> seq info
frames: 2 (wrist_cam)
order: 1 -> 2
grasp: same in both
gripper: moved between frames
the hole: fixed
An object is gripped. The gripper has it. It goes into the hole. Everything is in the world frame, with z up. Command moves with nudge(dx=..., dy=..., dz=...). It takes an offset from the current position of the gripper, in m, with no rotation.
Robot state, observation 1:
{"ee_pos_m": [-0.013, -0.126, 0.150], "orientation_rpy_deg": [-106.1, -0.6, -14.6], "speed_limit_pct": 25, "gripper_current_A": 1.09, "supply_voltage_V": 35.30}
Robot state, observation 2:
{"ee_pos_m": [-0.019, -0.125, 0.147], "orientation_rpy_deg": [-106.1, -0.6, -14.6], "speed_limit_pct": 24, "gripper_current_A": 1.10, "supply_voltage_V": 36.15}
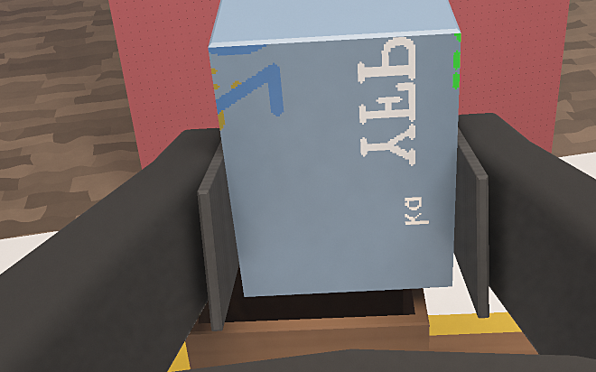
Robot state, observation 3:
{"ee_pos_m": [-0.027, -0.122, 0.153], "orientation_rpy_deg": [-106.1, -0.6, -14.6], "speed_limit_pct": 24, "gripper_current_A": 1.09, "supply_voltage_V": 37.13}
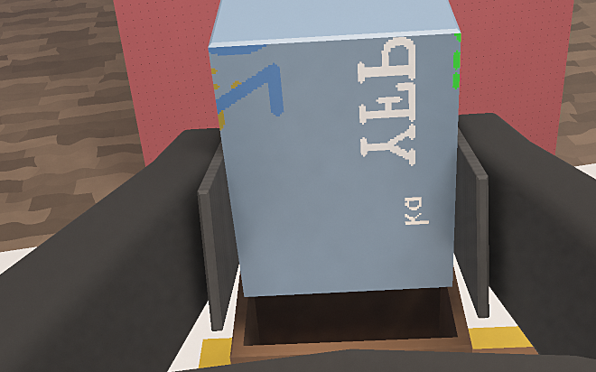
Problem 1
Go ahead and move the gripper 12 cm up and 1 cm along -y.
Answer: nudge(dx=0.000, dy=-0.010, dz=0.120)
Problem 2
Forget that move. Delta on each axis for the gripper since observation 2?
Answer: [-0.008, 0.003, 0.006]
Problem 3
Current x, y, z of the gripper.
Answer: [-0.027, -0.122, 0.153]
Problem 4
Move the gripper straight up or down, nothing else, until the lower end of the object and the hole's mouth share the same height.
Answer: nudge(dx=0.000, dy=0.000, dz=-0.012)
